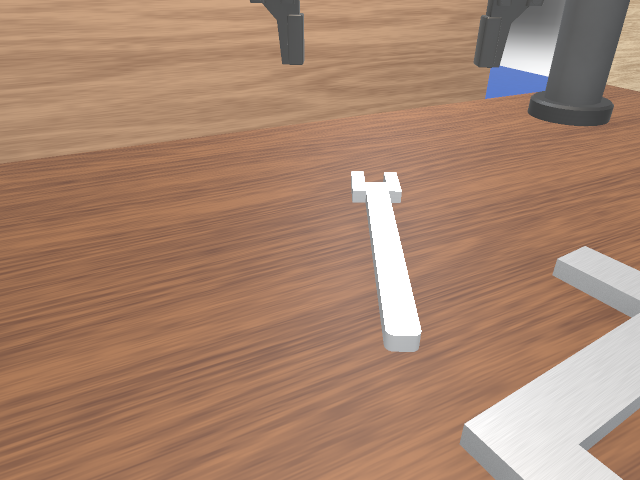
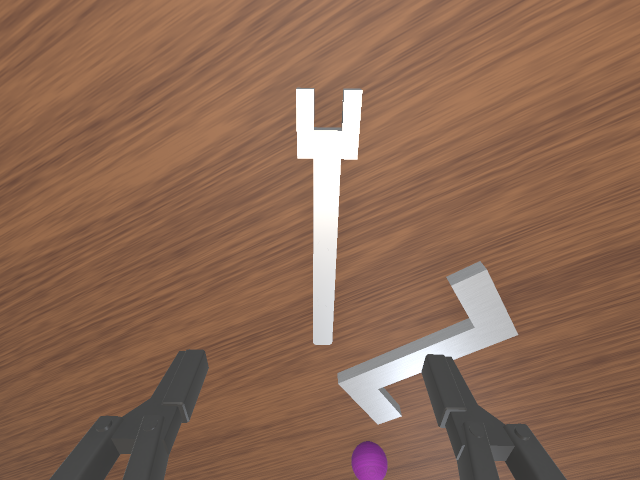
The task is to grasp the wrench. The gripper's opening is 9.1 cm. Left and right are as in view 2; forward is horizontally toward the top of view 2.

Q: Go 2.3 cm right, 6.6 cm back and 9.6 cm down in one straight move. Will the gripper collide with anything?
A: No
